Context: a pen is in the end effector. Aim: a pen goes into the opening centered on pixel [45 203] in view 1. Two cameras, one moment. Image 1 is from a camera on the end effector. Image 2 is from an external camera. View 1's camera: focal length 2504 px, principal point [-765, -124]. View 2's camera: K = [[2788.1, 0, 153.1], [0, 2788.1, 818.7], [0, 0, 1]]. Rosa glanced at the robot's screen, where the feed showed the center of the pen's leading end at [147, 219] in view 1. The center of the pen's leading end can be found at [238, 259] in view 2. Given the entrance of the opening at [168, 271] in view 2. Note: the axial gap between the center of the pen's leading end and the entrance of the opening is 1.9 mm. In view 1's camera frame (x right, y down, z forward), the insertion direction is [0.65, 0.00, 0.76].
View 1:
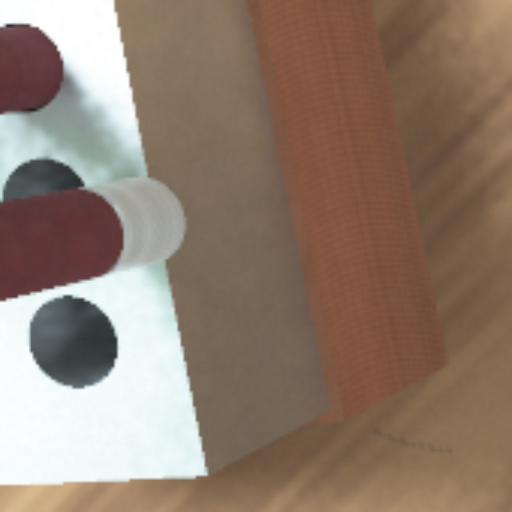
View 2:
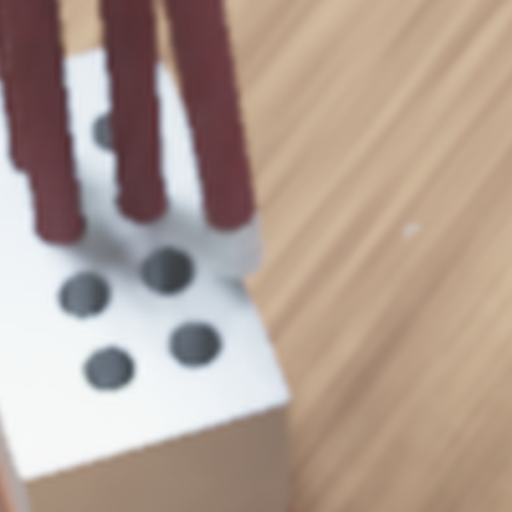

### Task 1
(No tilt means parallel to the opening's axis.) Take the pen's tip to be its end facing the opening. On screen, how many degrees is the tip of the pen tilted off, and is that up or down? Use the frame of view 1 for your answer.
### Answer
2°, down

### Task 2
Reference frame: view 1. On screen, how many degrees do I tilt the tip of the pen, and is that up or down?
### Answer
2°, up

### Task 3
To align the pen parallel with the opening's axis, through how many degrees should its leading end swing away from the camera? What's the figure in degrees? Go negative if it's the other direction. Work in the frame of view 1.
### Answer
4

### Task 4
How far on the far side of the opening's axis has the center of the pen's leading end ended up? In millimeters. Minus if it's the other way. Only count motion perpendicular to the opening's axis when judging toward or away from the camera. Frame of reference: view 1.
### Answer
-9.7

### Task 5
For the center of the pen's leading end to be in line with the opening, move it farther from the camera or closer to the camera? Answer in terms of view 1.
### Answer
Farther

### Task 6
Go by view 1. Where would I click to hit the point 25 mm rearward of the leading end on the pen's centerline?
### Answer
[15, 247]

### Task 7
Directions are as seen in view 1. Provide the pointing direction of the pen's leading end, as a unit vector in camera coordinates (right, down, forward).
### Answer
[0.71, 0.00, 0.71]

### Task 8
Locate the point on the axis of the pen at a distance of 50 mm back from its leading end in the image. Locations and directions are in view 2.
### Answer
[202, 52]

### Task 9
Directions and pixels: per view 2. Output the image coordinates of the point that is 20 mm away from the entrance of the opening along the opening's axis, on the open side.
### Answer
[163, 194]

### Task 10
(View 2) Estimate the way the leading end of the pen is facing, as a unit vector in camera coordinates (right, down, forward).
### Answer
[0.12, 0.36, 0.93]

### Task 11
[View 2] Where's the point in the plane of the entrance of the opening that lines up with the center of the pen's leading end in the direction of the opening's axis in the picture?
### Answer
[238, 266]

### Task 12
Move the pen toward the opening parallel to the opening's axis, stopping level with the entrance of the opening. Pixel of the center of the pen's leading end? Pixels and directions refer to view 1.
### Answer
[155, 217]

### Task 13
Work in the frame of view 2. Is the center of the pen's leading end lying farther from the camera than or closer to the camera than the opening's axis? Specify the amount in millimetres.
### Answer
Farther, 0.4 mm

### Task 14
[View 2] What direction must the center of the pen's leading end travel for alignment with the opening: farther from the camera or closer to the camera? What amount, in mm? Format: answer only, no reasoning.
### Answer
Closer, 0.4 mm
